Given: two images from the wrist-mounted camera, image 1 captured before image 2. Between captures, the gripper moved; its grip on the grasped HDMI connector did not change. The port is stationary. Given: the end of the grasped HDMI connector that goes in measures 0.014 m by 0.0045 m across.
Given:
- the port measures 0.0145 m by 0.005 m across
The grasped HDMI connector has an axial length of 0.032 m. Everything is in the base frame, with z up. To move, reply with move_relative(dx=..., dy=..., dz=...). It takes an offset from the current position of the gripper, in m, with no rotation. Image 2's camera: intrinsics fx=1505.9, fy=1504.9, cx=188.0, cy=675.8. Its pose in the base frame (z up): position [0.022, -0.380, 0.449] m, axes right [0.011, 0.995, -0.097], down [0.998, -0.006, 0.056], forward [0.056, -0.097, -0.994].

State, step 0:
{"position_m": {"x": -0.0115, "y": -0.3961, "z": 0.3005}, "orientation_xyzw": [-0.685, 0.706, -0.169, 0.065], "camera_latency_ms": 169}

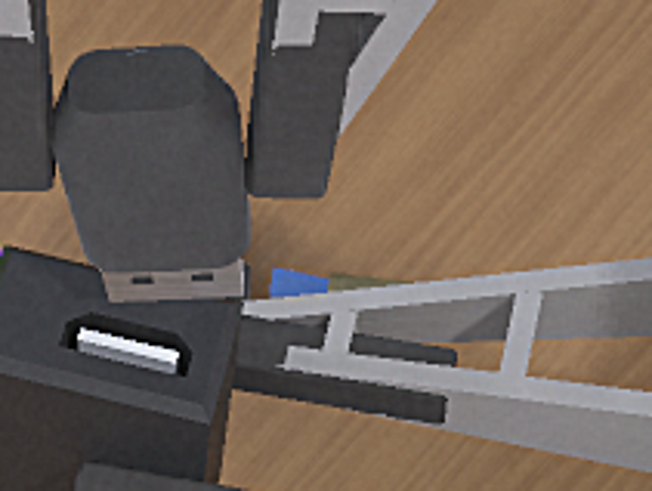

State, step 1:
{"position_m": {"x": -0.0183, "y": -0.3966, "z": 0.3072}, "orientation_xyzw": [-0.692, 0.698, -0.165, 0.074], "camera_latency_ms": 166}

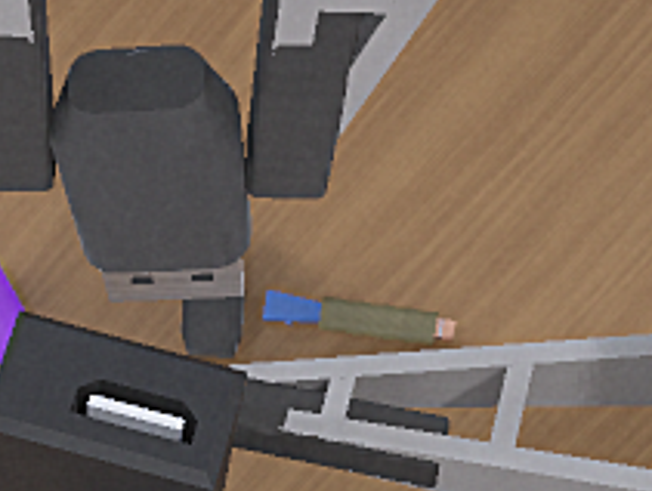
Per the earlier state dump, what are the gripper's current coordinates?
{"x": -0.0183, "y": -0.3966, "z": 0.3072}

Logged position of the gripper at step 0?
{"x": -0.0115, "y": -0.3961, "z": 0.3005}

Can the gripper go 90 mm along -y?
move_relative(dx=0.0000, dy=-0.0900, dz=0.0000)
